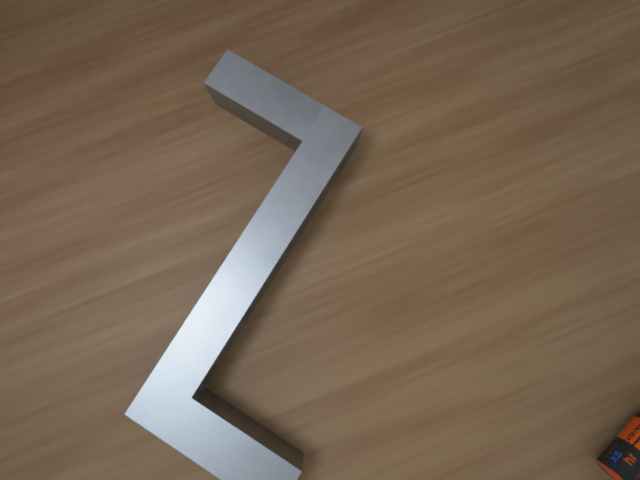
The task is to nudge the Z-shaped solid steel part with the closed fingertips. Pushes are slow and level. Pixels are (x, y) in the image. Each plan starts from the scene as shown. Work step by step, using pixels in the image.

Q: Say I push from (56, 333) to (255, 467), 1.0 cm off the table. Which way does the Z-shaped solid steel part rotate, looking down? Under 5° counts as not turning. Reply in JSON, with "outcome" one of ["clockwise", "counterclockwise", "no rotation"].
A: Center of mass: (253, 265)
Looking along the push, its line passes 6.8 cm right of the center of mass.
Pushing on the right turns it counterclockwise.
Answer: {"outcome": "counterclockwise"}

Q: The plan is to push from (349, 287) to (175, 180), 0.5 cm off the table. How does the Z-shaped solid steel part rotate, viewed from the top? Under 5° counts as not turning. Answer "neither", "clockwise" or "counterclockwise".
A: Center of mass: (253, 265)
Looking along the push, its line passes 1.4 cm right of the center of mass.
Pushing on the right turns it counterclockwise.
Answer: counterclockwise

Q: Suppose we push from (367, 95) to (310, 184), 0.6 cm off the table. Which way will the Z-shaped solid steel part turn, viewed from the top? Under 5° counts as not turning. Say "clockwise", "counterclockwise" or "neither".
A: Center of mass: (253, 265)
Looking along the push, its line passes 0.1 cm left of the center of mass.
That leaves almost no lever to turn it.
Answer: neither

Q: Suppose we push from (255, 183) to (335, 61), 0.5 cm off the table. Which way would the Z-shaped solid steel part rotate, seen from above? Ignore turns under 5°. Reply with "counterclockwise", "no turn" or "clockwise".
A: Center of mass: (253, 265)
Looking along the push, its line passes 2.1 cm left of the center of mass.
Pushing on the left turns it clockwise.
Answer: clockwise

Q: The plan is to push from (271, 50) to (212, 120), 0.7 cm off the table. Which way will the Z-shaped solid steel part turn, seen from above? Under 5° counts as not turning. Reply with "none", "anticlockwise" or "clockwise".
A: Center of mass: (253, 265)
Looking along the push, its line passes 5.8 cm right of the center of mass.
Pushing on the right turns it counterclockwise.
Answer: anticlockwise
